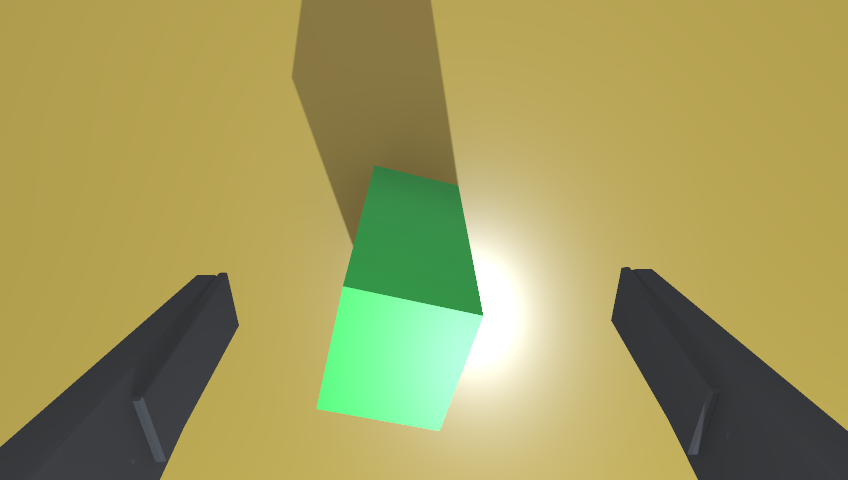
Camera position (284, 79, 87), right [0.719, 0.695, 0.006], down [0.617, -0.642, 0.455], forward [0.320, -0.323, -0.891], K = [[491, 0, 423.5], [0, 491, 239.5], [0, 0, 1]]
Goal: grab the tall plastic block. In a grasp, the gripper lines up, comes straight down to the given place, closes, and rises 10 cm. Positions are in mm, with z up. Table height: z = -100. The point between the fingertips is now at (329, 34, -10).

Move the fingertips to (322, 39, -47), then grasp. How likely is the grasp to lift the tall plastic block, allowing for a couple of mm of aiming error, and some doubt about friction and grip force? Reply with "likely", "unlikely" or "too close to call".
unlikely
